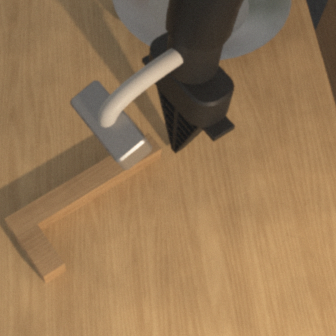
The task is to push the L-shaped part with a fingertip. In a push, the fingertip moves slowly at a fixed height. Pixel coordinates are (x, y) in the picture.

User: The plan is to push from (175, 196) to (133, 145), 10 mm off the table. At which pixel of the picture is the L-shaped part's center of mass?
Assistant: (76, 201)

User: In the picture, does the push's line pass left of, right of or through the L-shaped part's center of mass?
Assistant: Right of it

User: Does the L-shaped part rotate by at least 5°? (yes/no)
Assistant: yes
